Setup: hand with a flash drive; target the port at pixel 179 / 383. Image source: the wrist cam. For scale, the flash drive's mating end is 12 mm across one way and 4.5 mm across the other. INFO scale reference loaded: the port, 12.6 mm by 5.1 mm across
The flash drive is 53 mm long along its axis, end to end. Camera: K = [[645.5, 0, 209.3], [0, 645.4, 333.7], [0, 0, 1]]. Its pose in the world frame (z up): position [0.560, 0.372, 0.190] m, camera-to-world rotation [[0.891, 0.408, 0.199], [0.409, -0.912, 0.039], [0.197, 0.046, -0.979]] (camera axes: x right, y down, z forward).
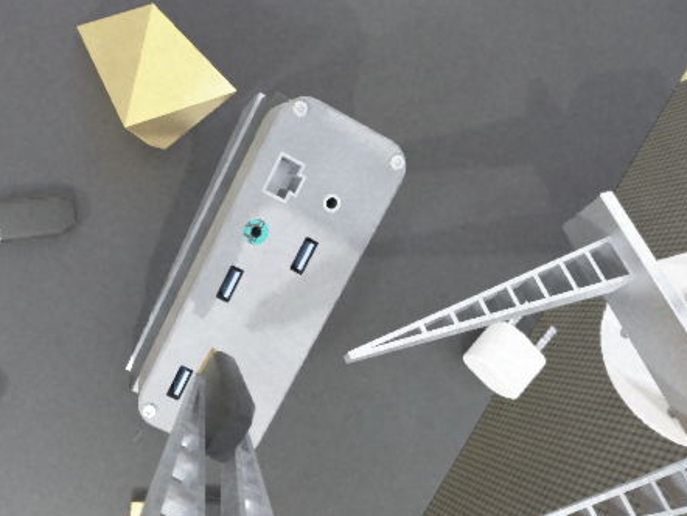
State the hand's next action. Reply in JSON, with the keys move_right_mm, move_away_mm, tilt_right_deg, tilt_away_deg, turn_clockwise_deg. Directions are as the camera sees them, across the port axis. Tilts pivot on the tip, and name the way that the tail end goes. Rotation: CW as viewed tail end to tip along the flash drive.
{"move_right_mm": -10.5, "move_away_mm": 13.0, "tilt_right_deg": 0, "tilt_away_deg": 0, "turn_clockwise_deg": -5}
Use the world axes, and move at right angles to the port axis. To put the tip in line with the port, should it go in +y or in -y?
-y
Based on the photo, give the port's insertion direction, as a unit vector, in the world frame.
[0.00, 0.24, -0.97]
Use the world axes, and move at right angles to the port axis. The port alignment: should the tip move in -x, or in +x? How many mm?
0 mm
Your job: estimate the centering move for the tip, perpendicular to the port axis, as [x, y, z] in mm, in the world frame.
[-0.5, -16.1, -4.0]
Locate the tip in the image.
x=208, y=366
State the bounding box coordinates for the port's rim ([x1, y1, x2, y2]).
[165, 364, 194, 400]
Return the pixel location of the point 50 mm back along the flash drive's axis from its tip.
x=227, y=432
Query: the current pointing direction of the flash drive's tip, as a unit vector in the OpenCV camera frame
[-0.09, -0.26, 0.96]
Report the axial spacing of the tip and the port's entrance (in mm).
26 mm
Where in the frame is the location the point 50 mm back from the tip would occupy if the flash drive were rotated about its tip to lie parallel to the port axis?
x=227, y=432
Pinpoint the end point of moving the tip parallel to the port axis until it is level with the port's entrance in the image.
x=201, y=342
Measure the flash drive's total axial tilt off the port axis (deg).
0 deg
